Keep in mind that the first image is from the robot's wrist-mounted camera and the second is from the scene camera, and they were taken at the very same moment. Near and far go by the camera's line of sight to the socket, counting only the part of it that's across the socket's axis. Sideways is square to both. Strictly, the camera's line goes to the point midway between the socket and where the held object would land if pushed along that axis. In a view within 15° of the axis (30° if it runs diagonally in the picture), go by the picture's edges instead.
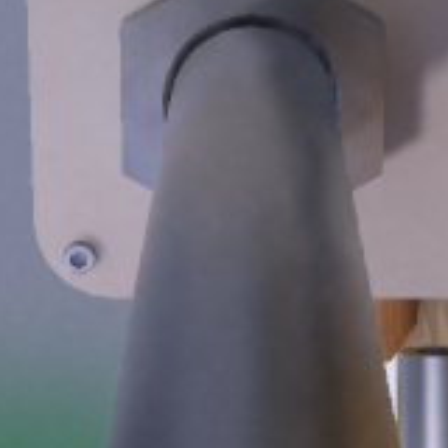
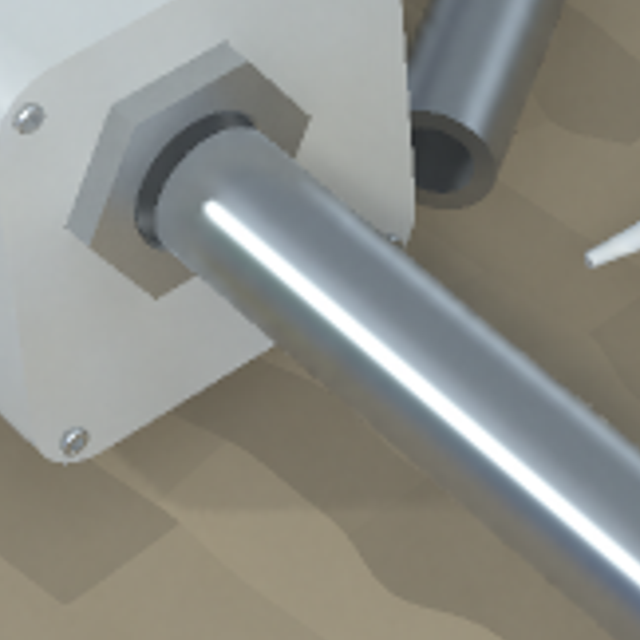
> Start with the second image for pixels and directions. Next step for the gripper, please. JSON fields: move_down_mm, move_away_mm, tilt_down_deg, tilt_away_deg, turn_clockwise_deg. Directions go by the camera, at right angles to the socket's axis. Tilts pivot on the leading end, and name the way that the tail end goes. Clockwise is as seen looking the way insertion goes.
{"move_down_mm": 0.1, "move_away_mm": -0.1, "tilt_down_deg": 0, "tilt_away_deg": 0, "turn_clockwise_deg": 0}
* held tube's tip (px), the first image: [252, 106]
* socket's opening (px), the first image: [252, 102]
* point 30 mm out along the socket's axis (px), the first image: [252, 185]
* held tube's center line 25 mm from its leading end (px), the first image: [252, 176]
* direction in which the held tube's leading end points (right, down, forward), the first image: [0.00, -0.21, 0.98]
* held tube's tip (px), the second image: [215, 191]
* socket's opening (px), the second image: [201, 181]
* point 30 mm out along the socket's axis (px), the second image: [347, 305]
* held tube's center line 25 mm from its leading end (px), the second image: [336, 294]
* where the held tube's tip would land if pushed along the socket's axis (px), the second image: [202, 180]
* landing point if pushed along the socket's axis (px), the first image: [252, 100]
